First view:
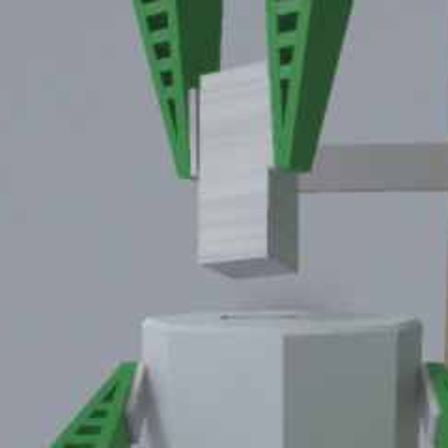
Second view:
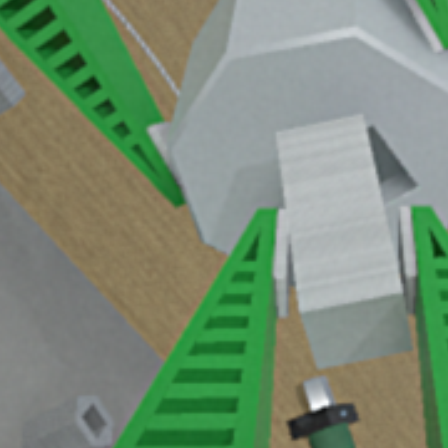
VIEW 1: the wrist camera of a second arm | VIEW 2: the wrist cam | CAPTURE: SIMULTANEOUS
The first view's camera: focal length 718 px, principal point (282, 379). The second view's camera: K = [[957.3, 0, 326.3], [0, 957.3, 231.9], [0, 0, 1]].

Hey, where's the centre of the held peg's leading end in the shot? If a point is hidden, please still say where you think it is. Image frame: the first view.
(249, 268)

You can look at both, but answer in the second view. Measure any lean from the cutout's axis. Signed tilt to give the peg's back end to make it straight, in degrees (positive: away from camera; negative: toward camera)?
-11°

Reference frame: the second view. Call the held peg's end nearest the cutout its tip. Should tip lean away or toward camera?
away

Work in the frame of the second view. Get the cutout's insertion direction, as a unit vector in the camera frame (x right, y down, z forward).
[0.00, -0.60, 0.80]

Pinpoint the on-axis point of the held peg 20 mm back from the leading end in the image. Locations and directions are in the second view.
(341, 239)

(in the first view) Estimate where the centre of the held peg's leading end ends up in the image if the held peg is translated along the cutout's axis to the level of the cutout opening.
(249, 320)

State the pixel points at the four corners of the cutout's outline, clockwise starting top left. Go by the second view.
(299, 168), (372, 126), (418, 187), (347, 225)

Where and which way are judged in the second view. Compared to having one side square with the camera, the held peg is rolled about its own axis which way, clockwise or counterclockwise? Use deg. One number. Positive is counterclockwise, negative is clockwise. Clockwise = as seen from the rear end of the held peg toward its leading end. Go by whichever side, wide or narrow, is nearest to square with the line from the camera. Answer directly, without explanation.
+2

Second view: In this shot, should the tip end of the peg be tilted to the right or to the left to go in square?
It should be tilted to the right.

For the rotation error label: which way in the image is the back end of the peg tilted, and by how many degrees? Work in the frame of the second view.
Right, 7°

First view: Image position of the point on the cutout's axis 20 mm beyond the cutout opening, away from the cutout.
(259, 224)

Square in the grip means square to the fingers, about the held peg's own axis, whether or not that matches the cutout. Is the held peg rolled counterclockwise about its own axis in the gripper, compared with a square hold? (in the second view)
yes

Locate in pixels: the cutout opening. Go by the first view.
(259, 316)

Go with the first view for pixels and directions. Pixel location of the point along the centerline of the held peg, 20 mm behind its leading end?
(250, 172)

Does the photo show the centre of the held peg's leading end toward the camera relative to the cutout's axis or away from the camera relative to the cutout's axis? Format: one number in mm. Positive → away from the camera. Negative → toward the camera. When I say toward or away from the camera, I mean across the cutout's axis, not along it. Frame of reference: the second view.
-12

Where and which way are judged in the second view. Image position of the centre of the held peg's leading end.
(326, 154)

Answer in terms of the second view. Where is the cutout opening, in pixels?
(359, 178)

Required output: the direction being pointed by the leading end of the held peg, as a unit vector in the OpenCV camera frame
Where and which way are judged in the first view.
[0.00, 1.00, -0.08]

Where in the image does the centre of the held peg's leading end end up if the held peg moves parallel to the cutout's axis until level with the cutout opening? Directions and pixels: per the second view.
(326, 124)

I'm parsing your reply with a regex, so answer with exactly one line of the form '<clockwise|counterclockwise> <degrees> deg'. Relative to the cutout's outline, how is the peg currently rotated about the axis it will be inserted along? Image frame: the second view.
clockwise 24 deg

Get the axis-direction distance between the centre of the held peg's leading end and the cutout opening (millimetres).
10

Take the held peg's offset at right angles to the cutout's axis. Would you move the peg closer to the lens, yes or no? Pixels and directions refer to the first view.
No

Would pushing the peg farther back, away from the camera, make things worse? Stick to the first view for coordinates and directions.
No
